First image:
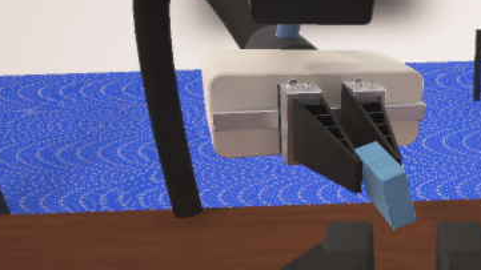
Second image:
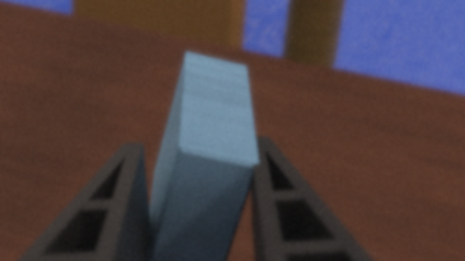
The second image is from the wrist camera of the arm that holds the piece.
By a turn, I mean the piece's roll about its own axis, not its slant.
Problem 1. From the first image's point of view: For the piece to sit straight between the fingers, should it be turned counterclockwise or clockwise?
clockwise
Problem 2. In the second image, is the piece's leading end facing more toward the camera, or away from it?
away
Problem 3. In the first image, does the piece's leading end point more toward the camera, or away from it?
toward
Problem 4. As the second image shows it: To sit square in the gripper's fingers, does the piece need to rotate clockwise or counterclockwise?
counterclockwise
